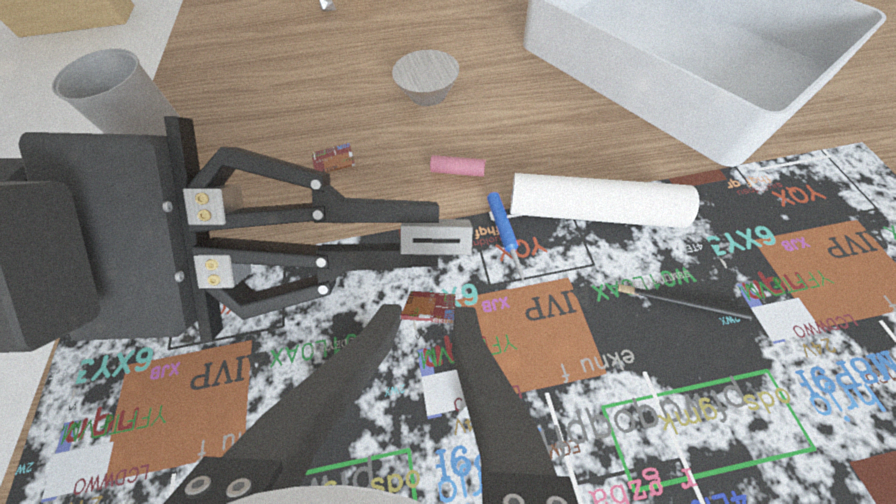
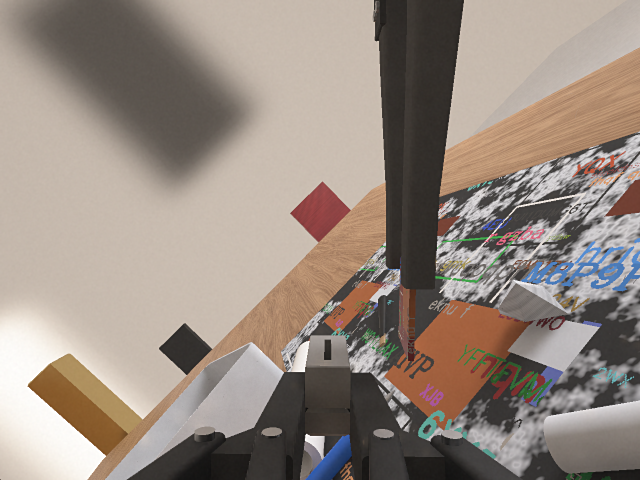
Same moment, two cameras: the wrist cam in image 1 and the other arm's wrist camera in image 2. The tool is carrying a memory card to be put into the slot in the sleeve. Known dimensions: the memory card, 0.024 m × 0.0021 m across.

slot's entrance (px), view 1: (436, 240)
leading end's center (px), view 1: (433, 293)
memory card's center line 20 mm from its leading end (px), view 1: (429, 308)
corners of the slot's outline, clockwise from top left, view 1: (412, 238), (460, 238), (460, 243), (412, 243)
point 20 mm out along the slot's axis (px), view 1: (436, 250)
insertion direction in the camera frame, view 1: [-0.03, -0.26, 0.97]
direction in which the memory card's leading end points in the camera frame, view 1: [0.05, -0.25, 0.97]
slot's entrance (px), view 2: (327, 348)
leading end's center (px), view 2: (405, 347)
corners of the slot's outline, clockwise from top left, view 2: (324, 339), (331, 339), (331, 360), (323, 359)
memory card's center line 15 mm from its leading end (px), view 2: (406, 308)
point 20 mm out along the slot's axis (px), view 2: (328, 295)
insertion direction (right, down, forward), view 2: [0.00, 1.00, 0.03]
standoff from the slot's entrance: 1.0 mm
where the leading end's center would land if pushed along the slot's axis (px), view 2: (405, 350)
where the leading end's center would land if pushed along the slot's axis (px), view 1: (433, 293)

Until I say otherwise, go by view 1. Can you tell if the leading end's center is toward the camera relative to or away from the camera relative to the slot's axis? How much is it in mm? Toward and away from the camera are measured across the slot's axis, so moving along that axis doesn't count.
28.6 mm away

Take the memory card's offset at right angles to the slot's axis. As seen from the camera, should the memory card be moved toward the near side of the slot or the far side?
near

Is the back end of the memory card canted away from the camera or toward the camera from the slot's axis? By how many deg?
0°

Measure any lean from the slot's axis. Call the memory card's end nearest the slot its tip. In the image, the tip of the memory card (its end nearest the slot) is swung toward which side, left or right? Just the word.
right

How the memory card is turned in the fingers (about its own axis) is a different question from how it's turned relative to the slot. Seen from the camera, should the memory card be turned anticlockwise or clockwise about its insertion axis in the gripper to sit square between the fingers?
Anticlockwise

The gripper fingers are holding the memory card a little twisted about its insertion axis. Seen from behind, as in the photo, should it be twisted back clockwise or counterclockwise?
Counterclockwise

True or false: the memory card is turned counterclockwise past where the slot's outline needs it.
False

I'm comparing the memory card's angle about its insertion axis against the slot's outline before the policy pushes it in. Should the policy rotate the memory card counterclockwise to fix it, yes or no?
Yes.
